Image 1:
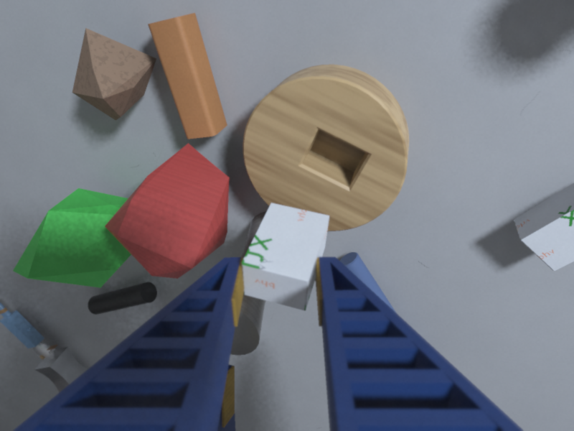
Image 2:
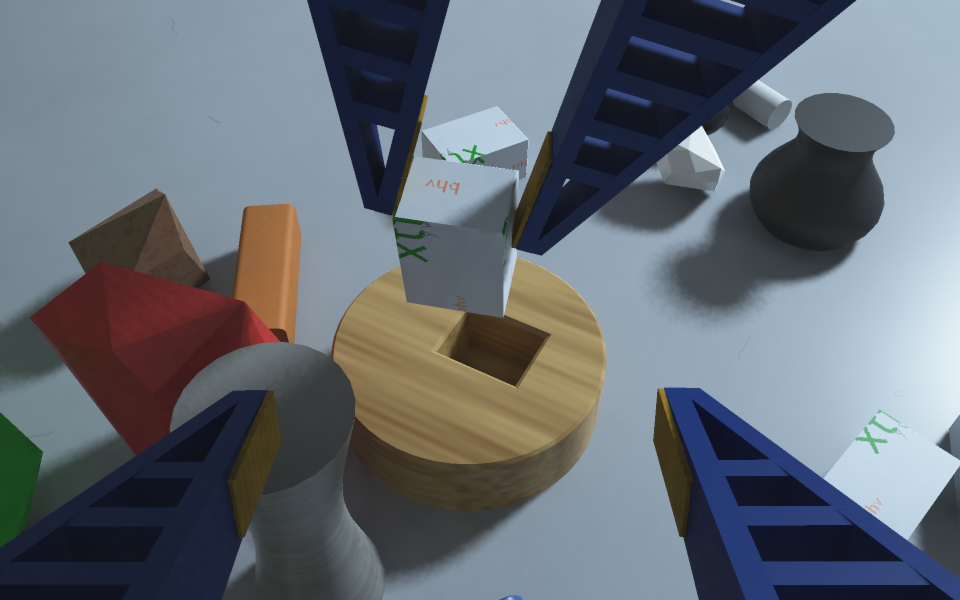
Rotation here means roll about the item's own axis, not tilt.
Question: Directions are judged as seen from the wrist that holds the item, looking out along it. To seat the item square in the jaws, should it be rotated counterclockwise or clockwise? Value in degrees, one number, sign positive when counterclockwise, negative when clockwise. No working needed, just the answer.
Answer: 3
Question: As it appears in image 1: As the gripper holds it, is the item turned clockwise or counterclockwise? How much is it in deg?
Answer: 3° clockwise
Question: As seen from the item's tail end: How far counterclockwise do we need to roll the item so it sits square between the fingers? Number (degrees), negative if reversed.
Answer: 3
